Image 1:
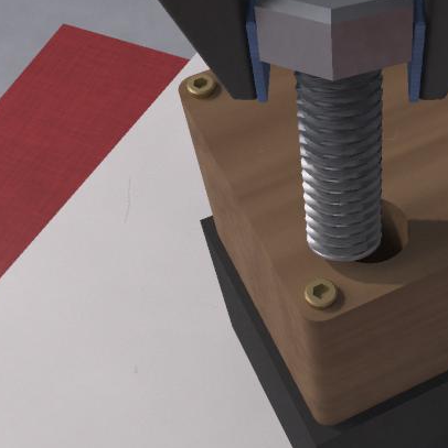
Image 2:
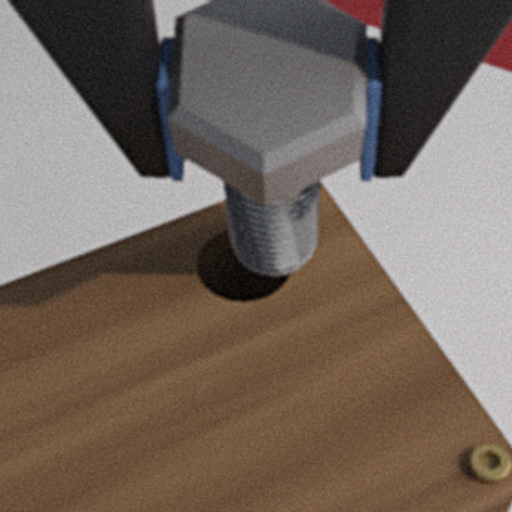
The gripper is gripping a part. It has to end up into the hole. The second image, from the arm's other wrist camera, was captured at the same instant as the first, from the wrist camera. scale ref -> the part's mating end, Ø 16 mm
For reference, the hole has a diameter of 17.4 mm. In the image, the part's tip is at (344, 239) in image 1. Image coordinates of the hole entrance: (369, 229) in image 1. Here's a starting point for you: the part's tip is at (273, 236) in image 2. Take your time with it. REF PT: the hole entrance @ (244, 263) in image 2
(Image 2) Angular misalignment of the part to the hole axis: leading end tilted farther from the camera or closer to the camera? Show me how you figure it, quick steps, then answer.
If it were straight, the part would be seen about 42° from end-on
It's seen about 24° from end-on
Its rear end leans 42 - 24 = 18° closer to the camera, so its leading end points farther from the camera
Final answer: Farther

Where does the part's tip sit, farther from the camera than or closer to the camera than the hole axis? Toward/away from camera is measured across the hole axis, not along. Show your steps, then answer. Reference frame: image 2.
Image 2: leading end at (273, 236), hole at (244, 263)
Image 1: leading end at (344, 239), hole at (369, 229)
Let g be the gap along the axis, d the offset away from image 2's camera, and s the offset to the right in image 2
s ≈ 5.5 mm
In image 2 it looks 4.5 mm out along the axis: 0.64 g + 0.76 d - 0.02 s = 4.5
In image 1 it looks -2.2 mm out along the axis: 0.58 g - 0.81 d - 0.07 s = -2.2
Solving: g = 2.5 mm, d = 4.0 mm
Final answer: Farther

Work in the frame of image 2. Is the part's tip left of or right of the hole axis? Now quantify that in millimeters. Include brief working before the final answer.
Leading end at (273, 236), hole at (244, 263)
Gap along the axis ≈ 2.4 mm
Pushed straight in, it lands at (273, 245)
Its miss has a component of 30.5 px right
Scale that way ≈ 5.51 px/mm
Offset = 30.5 / 5.51 = 5.5 mm
Final answer: Right, 5.5 mm
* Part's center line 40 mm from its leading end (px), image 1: (338, 56)
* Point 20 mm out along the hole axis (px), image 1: (370, 168)
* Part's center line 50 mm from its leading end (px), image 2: (269, 77)
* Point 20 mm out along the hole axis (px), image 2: (238, 183)
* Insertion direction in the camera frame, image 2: [0.00, 0.49, 0.87]
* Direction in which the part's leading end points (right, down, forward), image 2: [-0.01, 0.20, 0.98]
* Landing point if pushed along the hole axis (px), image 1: (344, 246)
